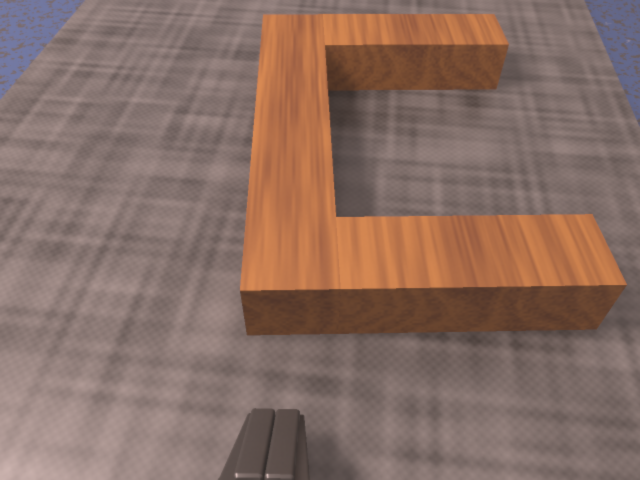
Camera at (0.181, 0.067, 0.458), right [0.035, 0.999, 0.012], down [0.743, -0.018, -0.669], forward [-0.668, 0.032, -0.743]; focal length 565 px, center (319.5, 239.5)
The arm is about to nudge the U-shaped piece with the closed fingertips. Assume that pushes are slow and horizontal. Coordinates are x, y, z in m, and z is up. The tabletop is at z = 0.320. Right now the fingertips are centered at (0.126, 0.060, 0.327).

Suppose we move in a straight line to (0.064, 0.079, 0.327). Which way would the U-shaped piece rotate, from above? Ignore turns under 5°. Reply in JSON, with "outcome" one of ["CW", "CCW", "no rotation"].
{"outcome": "no rotation"}
